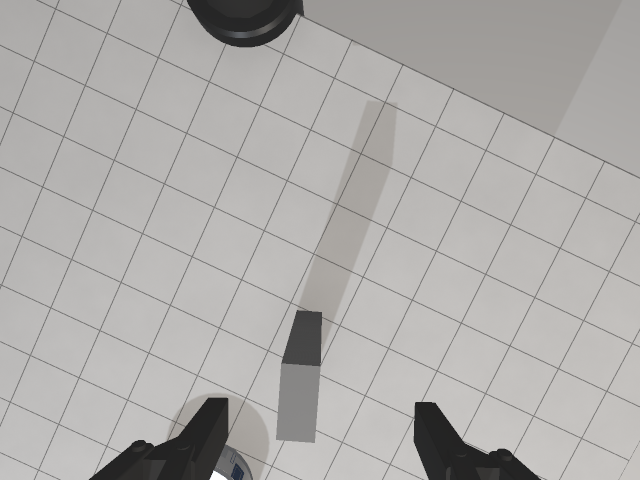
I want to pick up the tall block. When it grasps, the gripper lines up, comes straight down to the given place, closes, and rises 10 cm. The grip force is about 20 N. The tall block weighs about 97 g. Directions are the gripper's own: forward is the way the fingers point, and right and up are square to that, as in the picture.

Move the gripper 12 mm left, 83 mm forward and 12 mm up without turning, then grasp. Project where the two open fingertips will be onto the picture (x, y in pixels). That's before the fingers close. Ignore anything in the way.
[241, 333] and [366, 336]

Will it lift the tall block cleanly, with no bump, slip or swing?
Yes.
